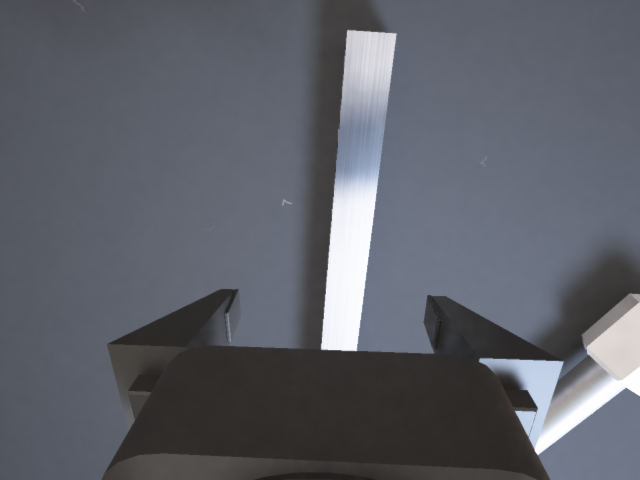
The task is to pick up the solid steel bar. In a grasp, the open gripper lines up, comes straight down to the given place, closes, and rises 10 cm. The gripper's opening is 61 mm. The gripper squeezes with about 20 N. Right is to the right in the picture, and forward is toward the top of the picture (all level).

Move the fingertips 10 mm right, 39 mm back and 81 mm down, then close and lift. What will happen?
The fingers miss it, and close on air.

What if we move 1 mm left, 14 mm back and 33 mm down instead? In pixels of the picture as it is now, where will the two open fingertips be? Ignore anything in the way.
(258, 287) and (403, 292)

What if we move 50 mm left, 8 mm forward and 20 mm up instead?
(44, 312) and (259, 320)
